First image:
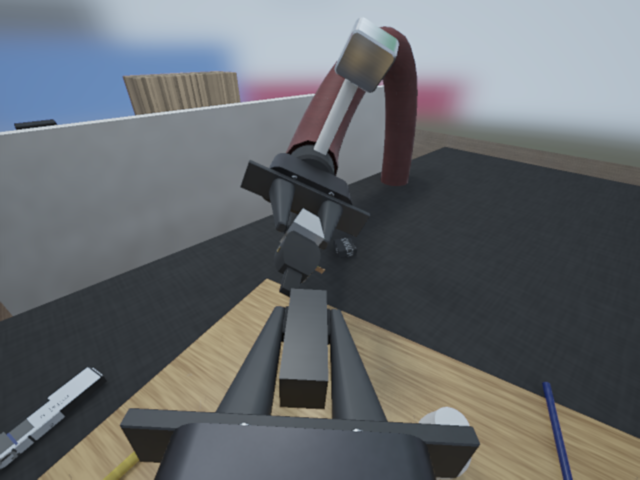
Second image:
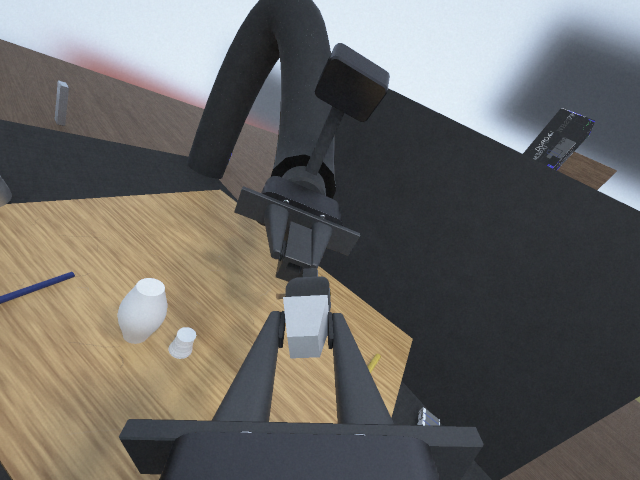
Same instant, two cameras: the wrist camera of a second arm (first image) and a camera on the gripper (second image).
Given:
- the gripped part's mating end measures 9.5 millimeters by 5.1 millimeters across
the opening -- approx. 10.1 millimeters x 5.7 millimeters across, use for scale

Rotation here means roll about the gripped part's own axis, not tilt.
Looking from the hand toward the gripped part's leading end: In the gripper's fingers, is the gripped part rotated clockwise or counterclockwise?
Counterclockwise
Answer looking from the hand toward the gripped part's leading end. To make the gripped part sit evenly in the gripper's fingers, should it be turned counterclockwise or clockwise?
Clockwise
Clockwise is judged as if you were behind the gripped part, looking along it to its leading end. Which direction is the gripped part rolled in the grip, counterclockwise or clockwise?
Counterclockwise
